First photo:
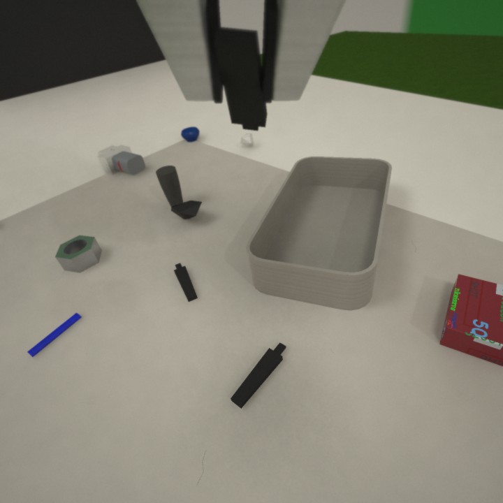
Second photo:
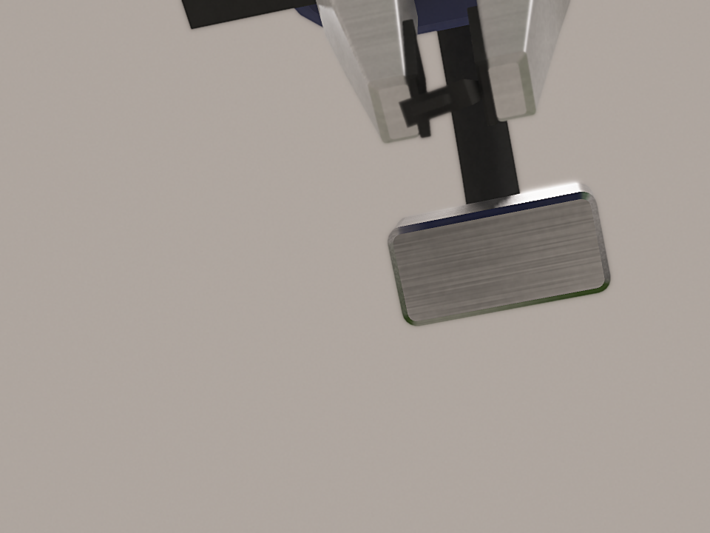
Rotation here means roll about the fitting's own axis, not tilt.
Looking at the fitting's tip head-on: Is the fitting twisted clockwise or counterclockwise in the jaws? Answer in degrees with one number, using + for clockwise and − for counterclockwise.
-8
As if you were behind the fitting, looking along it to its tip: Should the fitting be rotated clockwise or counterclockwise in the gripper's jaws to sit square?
counterclockwise
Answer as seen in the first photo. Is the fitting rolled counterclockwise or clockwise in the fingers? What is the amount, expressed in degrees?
clockwise, 8°
